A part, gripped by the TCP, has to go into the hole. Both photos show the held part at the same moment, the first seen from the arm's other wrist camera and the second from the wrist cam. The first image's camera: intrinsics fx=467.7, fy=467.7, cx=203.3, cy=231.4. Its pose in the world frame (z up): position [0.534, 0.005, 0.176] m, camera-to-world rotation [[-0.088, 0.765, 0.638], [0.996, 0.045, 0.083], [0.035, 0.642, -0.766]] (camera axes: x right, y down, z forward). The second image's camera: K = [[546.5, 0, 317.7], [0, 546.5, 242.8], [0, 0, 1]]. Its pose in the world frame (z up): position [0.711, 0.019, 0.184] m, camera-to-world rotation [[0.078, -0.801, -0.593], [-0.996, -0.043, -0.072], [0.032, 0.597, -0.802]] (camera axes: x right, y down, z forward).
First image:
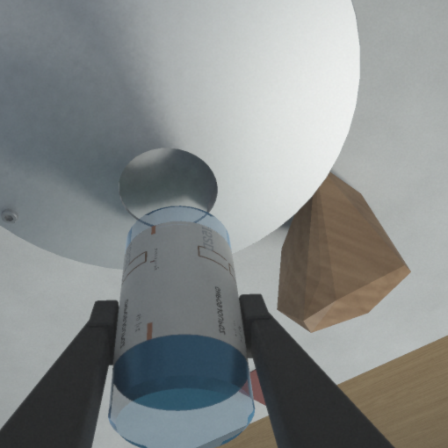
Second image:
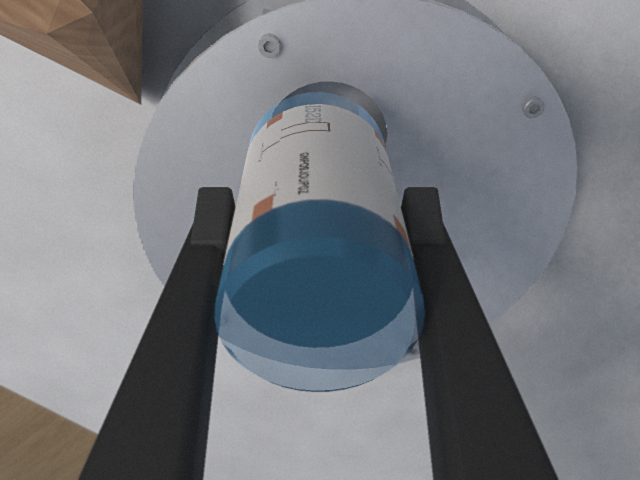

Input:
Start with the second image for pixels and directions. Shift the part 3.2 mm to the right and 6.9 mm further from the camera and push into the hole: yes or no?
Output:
Yes. It's already straight, so go ahead.
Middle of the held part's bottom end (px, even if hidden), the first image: (178, 243)
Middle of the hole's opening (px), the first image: (168, 191)
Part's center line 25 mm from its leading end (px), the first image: (179, 297)
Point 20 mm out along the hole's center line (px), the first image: (167, 224)
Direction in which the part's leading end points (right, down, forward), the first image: [-0.06, -0.65, 0.76]
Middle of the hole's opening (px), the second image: (326, 140)
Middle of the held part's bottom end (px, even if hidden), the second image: (316, 155)
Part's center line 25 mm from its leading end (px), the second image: (317, 204)
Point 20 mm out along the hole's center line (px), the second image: (329, 172)
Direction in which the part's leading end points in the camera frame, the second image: [-0.01, -0.59, 0.81]
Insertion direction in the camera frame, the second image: [-0.03, -0.60, 0.80]
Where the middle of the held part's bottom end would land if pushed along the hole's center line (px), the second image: (314, 120)
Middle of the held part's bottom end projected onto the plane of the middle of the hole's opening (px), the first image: (178, 205)

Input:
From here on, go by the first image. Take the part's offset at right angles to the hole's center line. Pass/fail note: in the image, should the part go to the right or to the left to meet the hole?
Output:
To the left

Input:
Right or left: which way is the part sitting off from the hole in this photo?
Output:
right
